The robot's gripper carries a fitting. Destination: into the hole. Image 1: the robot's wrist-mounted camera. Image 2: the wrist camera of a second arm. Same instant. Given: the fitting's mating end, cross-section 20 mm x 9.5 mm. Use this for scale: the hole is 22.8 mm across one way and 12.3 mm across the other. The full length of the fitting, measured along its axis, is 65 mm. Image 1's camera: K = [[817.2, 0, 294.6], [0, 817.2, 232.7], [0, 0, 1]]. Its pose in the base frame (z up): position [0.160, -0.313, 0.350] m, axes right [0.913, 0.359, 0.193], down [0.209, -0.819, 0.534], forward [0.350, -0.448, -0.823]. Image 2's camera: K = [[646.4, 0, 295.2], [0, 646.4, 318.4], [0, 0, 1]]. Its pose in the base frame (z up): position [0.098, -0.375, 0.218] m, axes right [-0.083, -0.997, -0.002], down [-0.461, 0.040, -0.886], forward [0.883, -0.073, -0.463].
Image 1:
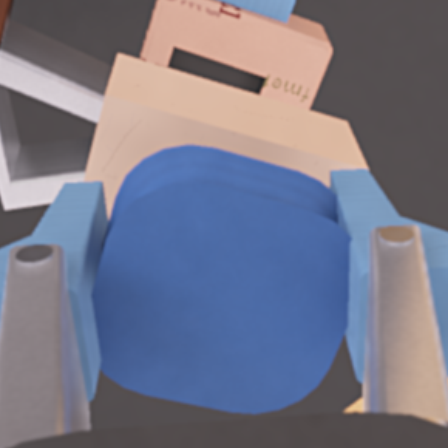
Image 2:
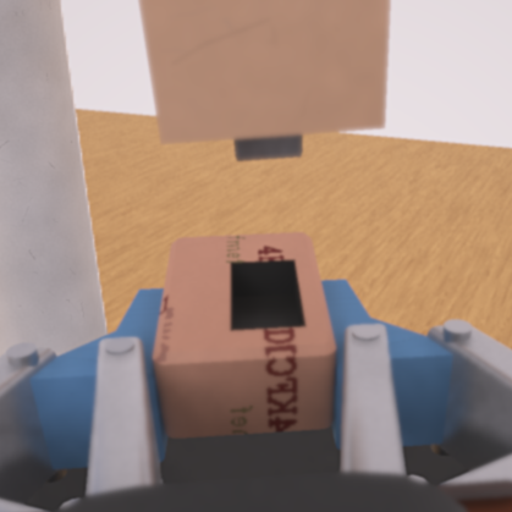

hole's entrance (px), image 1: (212, 85)
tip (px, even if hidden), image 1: (216, 135)
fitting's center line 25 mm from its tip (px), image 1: (218, 186)
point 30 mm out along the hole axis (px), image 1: (213, 135)
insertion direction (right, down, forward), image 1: [-0.09, -0.49, 0.86]
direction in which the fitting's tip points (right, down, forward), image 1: [-0.10, -0.47, 0.88]
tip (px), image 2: (264, 137)
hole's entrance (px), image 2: (265, 292)
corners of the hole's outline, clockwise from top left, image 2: (230, 262), (294, 259), (306, 326), (230, 330)
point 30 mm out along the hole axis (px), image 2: (258, 123)
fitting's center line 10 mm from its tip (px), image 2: (260, 69)
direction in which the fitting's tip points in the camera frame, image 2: [0.03, 0.83, 0.56]
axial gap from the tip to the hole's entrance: 27.5 mm
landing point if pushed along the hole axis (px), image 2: (269, 289)
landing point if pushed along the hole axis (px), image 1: (214, 90)
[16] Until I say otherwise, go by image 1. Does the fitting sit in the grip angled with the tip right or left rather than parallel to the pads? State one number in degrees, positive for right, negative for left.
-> -1
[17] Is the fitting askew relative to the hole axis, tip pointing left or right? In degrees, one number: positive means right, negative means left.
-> -1
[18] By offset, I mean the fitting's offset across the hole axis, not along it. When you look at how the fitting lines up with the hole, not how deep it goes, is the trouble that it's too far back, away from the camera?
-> Yes
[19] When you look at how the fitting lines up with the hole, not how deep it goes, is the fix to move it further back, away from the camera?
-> No
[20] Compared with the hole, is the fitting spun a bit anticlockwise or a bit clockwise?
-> anticlockwise
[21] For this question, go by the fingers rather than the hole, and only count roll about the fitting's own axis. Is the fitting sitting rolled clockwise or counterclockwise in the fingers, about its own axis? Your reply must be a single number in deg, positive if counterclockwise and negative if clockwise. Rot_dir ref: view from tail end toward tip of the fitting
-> -20
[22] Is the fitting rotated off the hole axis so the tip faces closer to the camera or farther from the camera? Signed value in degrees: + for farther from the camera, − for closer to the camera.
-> 1
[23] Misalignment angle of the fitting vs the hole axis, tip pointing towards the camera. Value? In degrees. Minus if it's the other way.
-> -1
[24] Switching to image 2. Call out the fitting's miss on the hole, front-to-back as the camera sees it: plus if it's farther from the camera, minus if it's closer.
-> +0.9 mm
